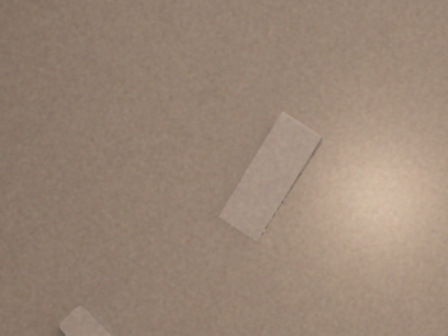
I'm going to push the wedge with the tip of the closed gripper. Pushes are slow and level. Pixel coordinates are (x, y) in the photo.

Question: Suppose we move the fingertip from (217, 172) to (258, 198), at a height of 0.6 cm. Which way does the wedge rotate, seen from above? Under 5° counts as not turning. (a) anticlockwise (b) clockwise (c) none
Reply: a
